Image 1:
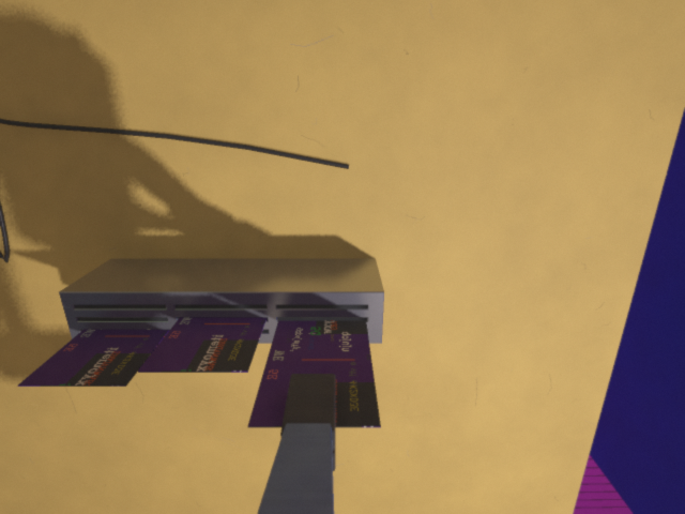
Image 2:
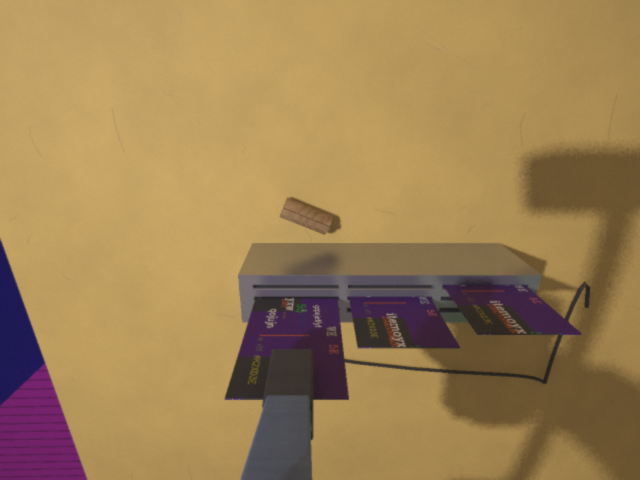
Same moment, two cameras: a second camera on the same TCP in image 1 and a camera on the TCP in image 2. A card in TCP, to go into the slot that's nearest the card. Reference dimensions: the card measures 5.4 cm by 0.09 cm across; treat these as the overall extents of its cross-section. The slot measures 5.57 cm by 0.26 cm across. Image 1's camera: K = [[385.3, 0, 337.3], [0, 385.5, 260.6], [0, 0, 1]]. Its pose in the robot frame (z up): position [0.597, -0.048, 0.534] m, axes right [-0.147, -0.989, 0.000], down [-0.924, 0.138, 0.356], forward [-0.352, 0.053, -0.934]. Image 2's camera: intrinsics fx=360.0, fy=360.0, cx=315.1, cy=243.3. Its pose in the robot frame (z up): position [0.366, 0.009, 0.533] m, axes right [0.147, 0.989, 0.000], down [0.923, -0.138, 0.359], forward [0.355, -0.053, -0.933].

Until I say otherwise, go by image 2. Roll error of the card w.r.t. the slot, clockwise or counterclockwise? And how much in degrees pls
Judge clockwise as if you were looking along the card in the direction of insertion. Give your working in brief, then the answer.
Across its tip, its midline runs from (257, 299) to (335, 299)
Matched to the slot, that would run from (257, 299) to (335, 299)
So it's rolled about 0°
Final answer: 0 degrees

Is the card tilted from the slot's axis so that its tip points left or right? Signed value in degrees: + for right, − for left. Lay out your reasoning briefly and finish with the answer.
Tip at (296, 299)
50 mm back along its center line: (291, 347)
If it were straight, that would be at (291, 346)
The difference has a component of 0.1 px right
At about 1.9 px/mm, that's 0.1 / 1.9 = 0.1 mm
Its back end leans asin(0.1 / 50) = 0° that way
Final answer: 0

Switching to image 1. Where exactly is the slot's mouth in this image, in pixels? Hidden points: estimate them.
(322, 319)

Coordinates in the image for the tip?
(322, 321)

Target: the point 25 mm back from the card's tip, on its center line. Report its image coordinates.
(320, 344)

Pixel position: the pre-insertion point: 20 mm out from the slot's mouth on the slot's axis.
(321, 337)

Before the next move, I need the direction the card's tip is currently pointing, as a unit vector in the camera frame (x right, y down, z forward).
[0.00, -0.35, 0.94]

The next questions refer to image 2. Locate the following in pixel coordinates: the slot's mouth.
(296, 298)

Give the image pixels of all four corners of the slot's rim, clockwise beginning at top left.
(254, 297), (338, 297), (338, 300), (254, 300)

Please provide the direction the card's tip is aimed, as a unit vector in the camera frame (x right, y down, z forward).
[0.00, -0.36, 0.93]

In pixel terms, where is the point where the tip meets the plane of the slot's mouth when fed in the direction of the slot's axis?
(296, 298)

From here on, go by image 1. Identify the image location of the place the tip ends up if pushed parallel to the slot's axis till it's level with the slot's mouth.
(322, 320)
